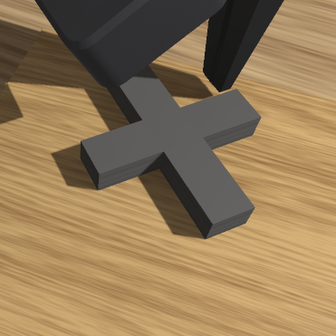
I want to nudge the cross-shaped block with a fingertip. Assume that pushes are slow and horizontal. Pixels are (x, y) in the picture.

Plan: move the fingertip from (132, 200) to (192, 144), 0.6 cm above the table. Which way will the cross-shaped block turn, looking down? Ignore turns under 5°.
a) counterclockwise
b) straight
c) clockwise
a
